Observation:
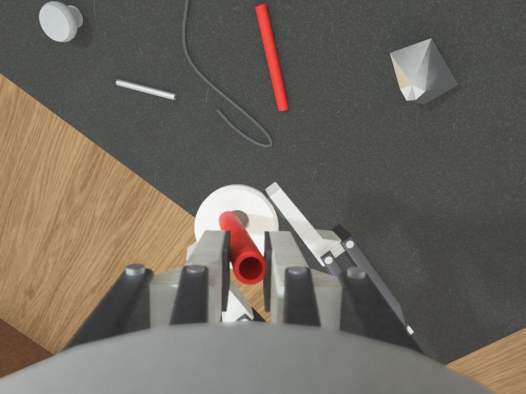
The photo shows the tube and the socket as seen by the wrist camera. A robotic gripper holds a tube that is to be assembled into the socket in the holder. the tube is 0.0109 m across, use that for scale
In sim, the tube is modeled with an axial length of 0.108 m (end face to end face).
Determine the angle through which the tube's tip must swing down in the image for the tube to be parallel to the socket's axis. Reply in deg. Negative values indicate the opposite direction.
0

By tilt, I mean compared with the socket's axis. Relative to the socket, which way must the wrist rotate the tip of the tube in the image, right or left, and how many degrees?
Right, 6 degrees

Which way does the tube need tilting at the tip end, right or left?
Right

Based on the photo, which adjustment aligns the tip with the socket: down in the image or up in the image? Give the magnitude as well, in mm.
Down, 0.3 mm

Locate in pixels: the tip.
(228, 220)

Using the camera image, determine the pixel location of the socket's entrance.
(237, 221)

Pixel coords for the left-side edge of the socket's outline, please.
(226, 221)

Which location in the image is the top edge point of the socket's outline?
(237, 210)

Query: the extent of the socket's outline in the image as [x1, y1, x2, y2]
[226, 210, 248, 231]

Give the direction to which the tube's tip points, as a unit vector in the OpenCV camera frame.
[-0.14, -0.09, 0.99]

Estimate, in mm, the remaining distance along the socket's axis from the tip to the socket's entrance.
Unclear from nearly end-on: probably 0 to 5 mm. A side view would settle it.

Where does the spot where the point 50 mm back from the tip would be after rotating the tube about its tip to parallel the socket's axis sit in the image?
(223, 236)

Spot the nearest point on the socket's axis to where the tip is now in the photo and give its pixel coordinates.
(237, 221)

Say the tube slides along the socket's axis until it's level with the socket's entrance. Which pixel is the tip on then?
(228, 220)
